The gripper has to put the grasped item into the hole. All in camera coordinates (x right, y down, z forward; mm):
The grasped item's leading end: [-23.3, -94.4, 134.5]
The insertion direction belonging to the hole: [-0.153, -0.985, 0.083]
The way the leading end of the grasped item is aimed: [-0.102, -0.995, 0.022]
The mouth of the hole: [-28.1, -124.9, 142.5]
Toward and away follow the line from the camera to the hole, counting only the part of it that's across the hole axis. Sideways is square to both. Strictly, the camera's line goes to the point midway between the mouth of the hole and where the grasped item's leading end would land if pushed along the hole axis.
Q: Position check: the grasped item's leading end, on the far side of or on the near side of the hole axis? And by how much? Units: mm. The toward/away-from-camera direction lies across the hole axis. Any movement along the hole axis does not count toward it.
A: 5.4 mm to the near side
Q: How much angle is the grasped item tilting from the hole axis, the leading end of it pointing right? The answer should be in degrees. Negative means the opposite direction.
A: 3
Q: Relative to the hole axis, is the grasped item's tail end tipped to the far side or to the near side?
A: far side
